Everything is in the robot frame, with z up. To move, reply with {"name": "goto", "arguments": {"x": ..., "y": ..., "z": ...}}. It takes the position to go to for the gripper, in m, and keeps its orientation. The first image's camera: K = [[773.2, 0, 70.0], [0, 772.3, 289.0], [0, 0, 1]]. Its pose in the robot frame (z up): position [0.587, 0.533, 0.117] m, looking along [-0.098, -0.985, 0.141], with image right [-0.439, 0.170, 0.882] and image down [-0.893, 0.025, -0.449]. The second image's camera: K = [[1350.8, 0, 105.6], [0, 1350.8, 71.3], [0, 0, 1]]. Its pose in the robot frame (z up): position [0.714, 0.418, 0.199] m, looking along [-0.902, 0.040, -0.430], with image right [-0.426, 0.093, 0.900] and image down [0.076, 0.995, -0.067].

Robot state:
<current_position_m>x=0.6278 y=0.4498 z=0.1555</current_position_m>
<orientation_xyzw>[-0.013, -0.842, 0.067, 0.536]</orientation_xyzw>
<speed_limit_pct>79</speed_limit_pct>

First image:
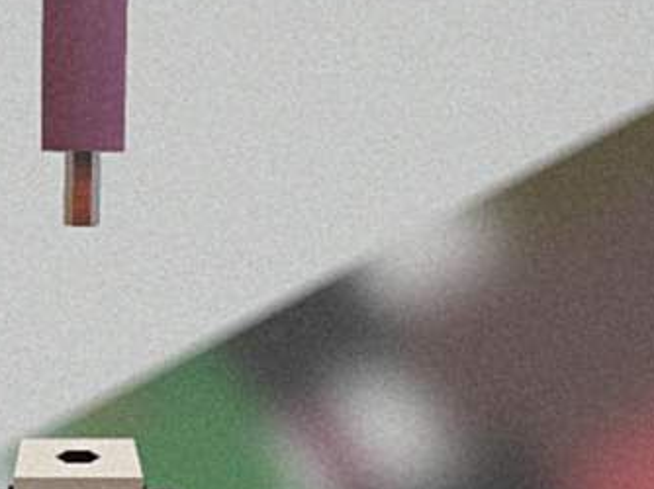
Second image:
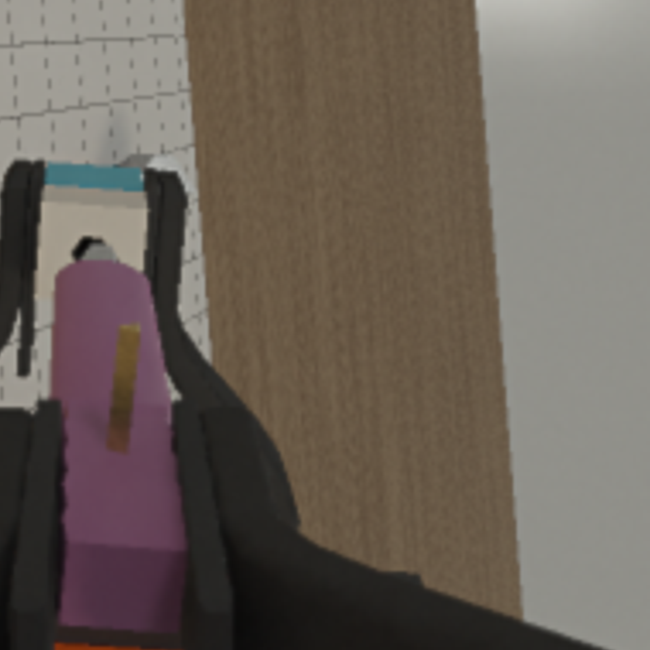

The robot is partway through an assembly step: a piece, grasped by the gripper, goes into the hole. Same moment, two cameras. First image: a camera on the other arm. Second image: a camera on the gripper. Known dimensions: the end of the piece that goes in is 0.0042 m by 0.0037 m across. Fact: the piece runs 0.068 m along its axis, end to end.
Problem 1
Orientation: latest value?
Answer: [-0.013, -0.842, 0.067, 0.536]
